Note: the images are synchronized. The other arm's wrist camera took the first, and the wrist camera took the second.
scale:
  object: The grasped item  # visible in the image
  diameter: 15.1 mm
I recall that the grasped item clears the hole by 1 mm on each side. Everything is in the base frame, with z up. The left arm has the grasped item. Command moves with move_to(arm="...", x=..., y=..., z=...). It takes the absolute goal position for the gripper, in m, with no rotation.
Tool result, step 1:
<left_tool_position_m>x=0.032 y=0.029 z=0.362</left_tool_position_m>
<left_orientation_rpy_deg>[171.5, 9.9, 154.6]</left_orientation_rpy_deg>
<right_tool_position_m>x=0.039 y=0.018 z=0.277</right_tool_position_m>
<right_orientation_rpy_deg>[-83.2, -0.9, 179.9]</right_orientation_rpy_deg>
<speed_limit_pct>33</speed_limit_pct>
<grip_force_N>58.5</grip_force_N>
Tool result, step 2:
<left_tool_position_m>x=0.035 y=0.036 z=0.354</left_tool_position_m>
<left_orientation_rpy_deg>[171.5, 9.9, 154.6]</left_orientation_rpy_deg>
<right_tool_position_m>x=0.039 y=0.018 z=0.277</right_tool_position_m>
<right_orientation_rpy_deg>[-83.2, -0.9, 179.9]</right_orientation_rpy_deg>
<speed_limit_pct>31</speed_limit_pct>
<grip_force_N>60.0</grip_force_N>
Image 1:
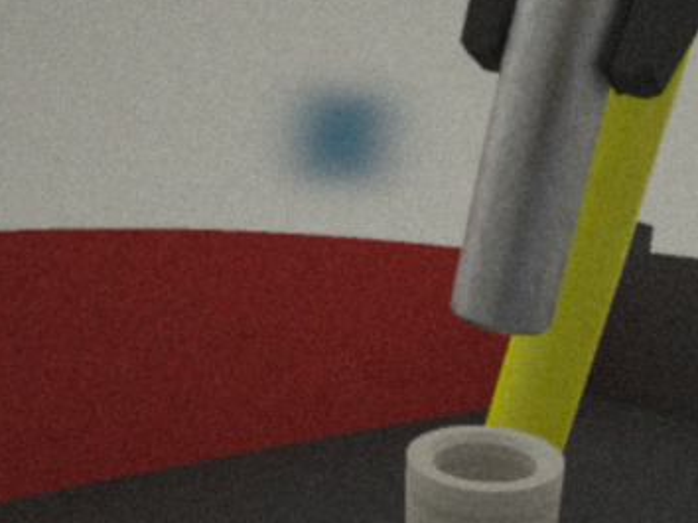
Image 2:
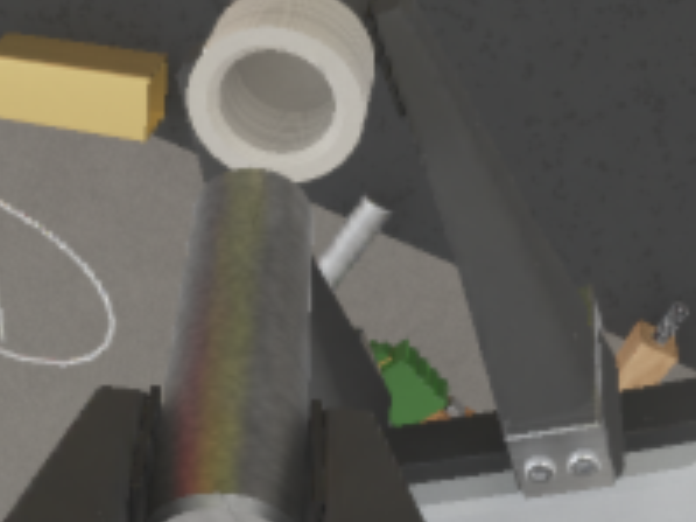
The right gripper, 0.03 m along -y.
move_to(arm="right", x=0.039, y=-0.012, z=0.277)
